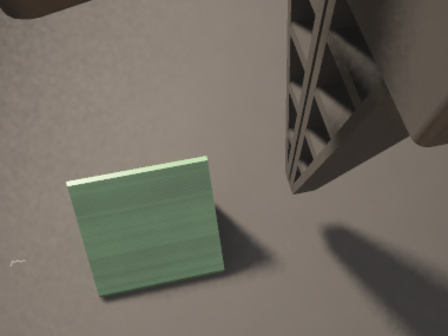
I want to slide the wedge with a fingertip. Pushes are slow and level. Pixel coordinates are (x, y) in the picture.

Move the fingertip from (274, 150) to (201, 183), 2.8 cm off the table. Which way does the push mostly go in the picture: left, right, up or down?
left

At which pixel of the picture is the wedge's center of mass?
(150, 223)

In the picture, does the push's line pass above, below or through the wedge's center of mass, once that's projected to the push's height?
Through it

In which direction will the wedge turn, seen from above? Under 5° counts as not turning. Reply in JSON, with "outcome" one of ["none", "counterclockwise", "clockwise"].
{"outcome": "none"}
